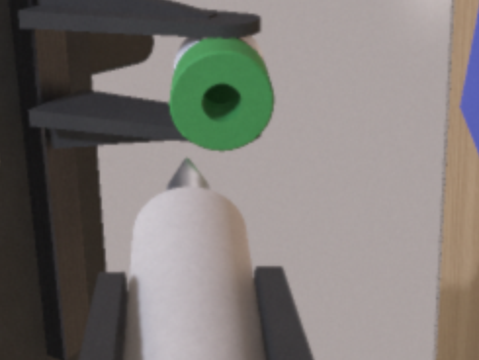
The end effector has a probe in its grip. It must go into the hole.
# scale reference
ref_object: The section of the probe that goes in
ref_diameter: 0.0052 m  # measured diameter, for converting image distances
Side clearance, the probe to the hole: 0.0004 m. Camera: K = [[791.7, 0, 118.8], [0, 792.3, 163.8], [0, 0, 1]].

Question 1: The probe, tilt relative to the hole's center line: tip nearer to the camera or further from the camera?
nearer
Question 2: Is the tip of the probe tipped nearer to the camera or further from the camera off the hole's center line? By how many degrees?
8.3 degrees nearer
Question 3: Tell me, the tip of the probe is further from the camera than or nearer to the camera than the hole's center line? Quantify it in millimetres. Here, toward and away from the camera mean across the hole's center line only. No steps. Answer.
0.3 mm nearer
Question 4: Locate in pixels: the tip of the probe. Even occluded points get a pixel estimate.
[187, 160]
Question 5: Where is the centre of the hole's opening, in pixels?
[221, 102]
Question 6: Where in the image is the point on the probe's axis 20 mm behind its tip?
[190, 255]
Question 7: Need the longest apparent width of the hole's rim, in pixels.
40
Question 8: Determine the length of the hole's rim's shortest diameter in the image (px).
38
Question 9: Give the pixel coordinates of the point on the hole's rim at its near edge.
[221, 83]
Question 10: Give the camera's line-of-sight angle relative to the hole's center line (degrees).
16.1
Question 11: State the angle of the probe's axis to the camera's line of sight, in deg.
28.4
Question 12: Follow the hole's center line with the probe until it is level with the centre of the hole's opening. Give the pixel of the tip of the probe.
[190, 101]
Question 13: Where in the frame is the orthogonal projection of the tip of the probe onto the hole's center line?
[225, 162]
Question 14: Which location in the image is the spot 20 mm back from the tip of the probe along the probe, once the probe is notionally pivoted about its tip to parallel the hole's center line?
[182, 230]
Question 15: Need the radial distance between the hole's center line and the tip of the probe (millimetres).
4.7
